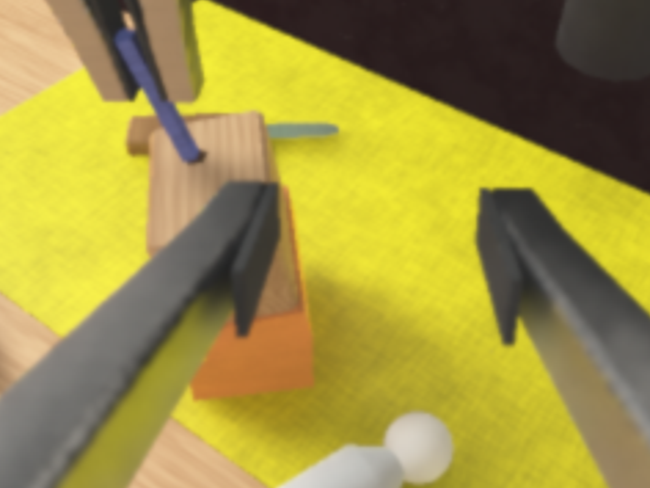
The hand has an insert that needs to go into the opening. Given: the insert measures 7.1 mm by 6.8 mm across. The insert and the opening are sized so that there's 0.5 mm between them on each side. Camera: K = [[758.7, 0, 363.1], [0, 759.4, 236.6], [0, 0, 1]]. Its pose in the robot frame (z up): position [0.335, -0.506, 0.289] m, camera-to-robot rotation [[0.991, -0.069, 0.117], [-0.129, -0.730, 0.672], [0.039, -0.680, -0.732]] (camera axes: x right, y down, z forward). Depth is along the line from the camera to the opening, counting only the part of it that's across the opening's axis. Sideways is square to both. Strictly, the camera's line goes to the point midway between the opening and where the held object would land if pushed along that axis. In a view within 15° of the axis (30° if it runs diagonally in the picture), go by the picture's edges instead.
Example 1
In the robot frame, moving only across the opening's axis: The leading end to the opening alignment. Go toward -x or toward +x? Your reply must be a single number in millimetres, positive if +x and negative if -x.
2.0
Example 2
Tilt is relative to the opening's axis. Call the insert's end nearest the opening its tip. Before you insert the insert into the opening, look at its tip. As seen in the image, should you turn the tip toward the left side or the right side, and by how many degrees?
The left side, 6.2 degrees
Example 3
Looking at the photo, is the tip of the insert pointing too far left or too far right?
It's pointing too far right.
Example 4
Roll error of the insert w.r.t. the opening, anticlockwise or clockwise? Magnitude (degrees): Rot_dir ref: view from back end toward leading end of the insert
Hard to tell from this view: somewhere between 7.0° clockwise and 40.0° anticlockwise. I'd look again from closer, or from another side.
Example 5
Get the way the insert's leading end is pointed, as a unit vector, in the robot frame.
[0.26, 0.02, -0.97]
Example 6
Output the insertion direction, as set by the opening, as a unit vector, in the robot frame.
[0.15, 0.00, -0.99]
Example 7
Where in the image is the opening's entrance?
(196, 156)
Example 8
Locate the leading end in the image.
(189, 155)
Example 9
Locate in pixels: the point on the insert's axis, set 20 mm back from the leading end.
(164, 109)
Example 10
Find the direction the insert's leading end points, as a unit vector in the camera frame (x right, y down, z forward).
[0.22, 0.63, 0.75]
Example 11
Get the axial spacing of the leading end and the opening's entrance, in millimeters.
1.0
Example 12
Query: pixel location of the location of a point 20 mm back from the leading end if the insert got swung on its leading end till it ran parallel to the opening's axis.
(171, 107)
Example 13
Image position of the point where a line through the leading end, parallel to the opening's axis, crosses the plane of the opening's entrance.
(190, 157)
